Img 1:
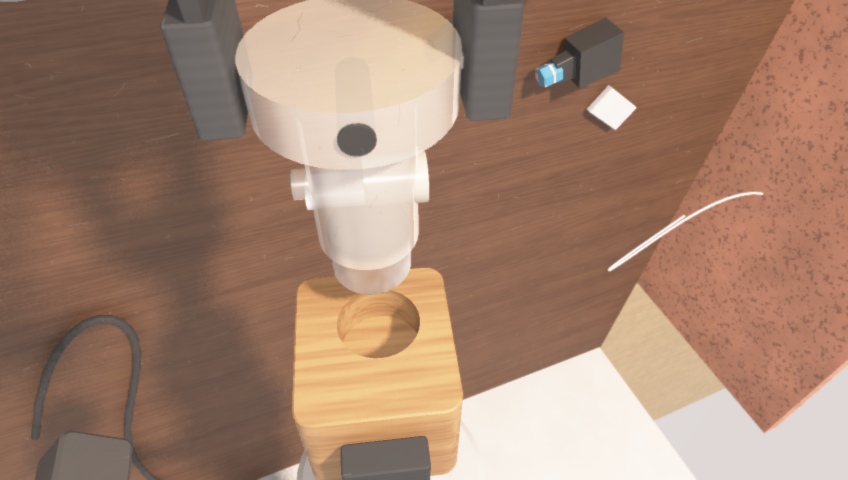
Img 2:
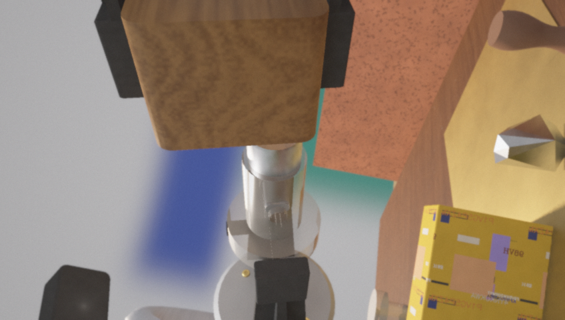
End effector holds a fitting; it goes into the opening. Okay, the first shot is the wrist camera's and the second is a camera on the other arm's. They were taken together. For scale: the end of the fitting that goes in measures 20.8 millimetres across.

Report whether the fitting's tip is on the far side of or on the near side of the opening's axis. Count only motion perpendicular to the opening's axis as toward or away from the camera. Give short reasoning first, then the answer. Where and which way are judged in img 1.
Img 1: tip at (372, 265), opening at (378, 322)
Img 2: tip at (274, 130), opening at (251, 97)
Let g be the gap along the axis, d the offset away from img 1's camera, and s the offset to the right in img 1
s ≈ -0.1 mm
In img 1 it looks 15.2 mm out along the axis: 0.57 g + 0.82 d = 15.2
In img 2 it looks 12.1 mm out along the axis: 0.79 g - 0.01 d - 0.61 s = 12.1
Solving: g = 15.3 mm, d = 7.9 mm
Answer: Far side

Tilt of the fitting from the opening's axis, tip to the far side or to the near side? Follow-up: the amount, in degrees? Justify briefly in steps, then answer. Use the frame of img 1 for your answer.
Tip at (372, 265)
50 mm back along its center line: (356, 111)
If it were straight, that would be at (356, 111)
The difference has a component of 0.0 px to the near side
At about 2.83 px/mm, that's 0.0 / 2.83 = 0.0 mm
Its tail end leans asin(0.0 / 50) = 0° that way
Answer: 0 degrees
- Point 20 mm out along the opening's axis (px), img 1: (374, 277)
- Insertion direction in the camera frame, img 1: [0.00, 0.68, 0.74]
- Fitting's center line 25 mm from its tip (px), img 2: (274, 176)
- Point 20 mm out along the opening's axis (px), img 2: (253, 141)
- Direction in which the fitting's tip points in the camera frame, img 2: [0.02, -0.69, -0.72]
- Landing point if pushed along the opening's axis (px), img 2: (275, 97)
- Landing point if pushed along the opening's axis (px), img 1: (375, 299)
